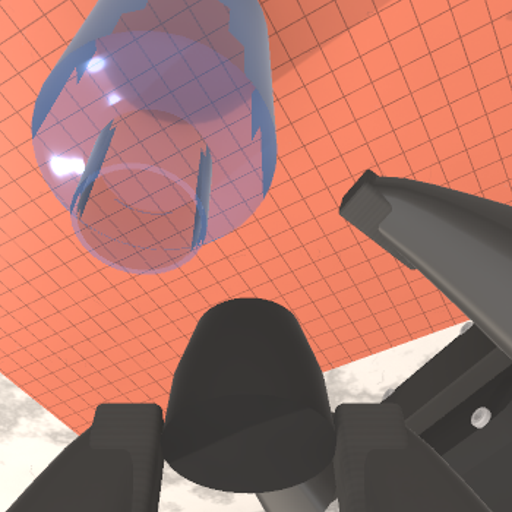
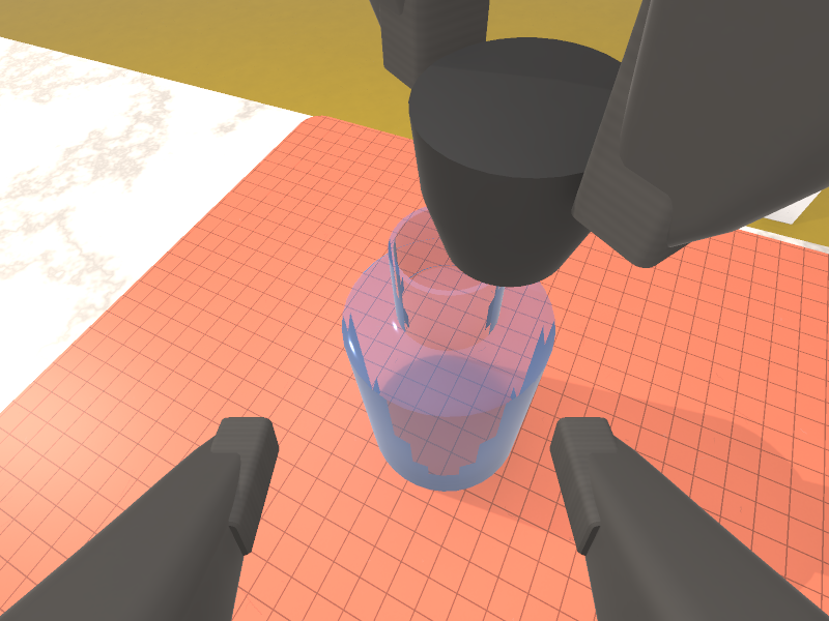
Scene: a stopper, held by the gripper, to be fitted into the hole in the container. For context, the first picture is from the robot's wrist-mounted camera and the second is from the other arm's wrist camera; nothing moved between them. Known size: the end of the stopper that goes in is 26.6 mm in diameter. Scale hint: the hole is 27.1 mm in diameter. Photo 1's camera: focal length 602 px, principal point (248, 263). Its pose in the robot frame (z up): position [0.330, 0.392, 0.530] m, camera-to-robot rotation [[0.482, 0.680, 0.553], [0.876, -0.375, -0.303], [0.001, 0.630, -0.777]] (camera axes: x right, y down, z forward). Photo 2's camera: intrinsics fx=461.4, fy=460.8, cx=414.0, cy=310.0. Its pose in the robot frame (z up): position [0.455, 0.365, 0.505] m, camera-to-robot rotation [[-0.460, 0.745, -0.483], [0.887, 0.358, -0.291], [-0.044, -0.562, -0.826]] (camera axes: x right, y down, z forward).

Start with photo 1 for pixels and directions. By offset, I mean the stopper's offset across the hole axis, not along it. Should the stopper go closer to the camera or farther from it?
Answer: Closer

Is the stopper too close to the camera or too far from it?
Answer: Too far

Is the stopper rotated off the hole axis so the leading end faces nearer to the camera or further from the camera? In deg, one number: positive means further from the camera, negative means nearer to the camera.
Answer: -1

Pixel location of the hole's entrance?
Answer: (139, 222)

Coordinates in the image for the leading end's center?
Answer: (248, 335)

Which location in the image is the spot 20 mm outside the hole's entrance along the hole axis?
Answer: (124, 282)

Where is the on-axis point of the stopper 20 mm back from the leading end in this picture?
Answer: (248, 425)

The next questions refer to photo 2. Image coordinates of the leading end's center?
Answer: (505, 237)

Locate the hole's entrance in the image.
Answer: (449, 245)

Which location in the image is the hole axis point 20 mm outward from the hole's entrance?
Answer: (450, 180)

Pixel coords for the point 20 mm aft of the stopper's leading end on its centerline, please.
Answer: (521, 129)

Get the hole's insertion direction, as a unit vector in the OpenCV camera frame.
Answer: [0.04, 0.56, 0.83]

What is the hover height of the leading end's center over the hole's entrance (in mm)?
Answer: 27.8 mm

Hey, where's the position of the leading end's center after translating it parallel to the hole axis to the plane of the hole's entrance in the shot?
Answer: (490, 327)

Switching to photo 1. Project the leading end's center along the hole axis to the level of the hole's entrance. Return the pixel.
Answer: (248, 246)
